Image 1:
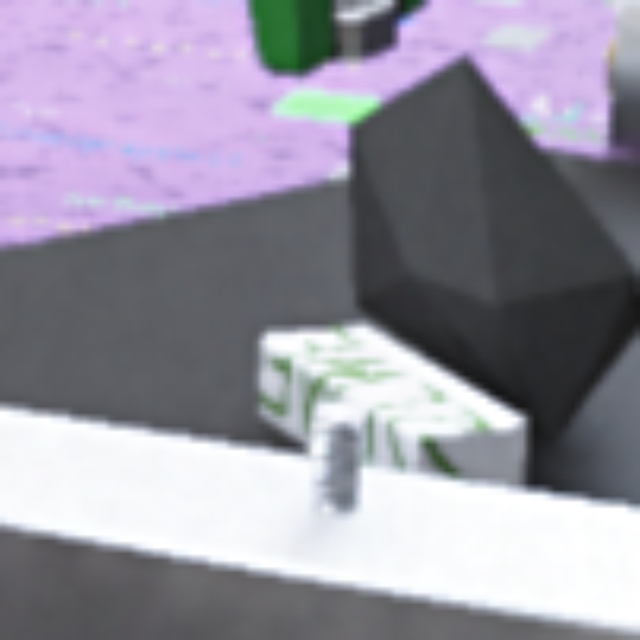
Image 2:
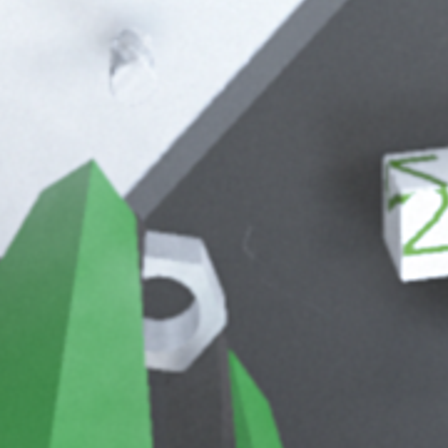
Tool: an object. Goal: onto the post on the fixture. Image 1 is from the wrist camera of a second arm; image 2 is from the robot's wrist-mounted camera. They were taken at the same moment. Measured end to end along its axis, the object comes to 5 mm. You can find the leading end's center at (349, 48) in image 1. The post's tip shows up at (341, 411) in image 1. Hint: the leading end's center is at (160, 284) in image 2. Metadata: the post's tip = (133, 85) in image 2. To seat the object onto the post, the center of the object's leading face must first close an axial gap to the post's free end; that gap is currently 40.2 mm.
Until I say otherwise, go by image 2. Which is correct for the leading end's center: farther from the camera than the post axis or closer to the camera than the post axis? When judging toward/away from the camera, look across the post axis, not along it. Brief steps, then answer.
Image 2: leading end at (160, 284), post at (133, 85)
Image 1: leading end at (349, 48), post at (341, 411)
Let g be the gap along the axis, d the offset away from image 2's camera, and s the offset to the right in image 2
s ≈ 1.7 mm
In image 2 it looks 17.3 mm out along the axis: 0.45 g + 0.89 d - 0.01 s = 17.3
In image 1 it looks 38.4 mm out along the axis: 0.95 g + 0.14 d + 0.29 s = 38.4
Solving: g = 40.0 mm, d = -0.8 mm
So: closer
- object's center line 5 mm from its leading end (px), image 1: (345, 3)
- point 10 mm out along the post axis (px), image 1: (346, 324)
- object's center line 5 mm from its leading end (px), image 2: (158, 313)
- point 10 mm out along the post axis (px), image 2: (134, 124)
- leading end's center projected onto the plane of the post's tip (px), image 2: (147, 77)
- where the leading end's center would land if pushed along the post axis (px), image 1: (326, 407)
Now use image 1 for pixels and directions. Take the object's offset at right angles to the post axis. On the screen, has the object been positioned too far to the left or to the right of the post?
It has been positioned too far to the left.
